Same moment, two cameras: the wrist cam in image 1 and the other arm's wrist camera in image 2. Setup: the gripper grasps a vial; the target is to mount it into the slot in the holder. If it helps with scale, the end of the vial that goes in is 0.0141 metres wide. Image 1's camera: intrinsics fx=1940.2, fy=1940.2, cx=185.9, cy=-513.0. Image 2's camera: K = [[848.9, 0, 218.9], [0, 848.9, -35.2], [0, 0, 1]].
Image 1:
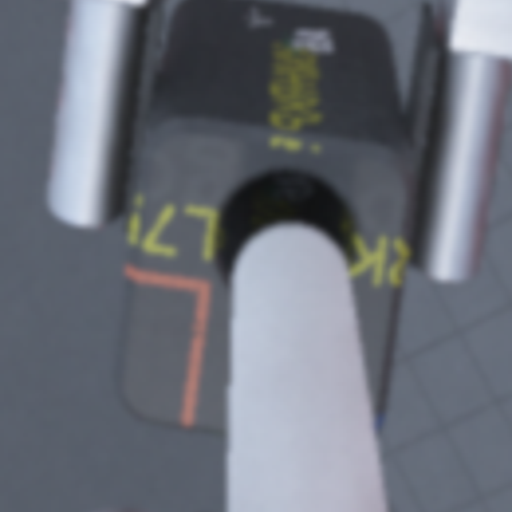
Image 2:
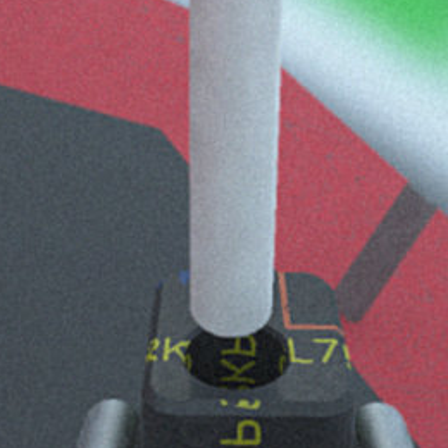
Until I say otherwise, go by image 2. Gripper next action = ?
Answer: Swing the vial's rear end 8° farther from the camera, pivoting on its leading end. Move the vial 2.2 mm closer to the camera. Then push it straight in.
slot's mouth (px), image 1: (286, 241)
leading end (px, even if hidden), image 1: (291, 282)
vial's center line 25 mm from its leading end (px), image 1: (296, 352)
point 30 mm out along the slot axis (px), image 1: (286, 356)
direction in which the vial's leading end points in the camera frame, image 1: [0.03, 0.10, 0.99]
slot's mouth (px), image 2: (235, 351)
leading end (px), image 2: (231, 310)
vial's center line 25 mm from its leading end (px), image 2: (232, 186)
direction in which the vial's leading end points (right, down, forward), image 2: [-0.01, 0.95, 0.33]
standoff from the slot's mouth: 6.4 mm
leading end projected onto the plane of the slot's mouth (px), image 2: (230, 343)
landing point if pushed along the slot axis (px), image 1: (291, 260)
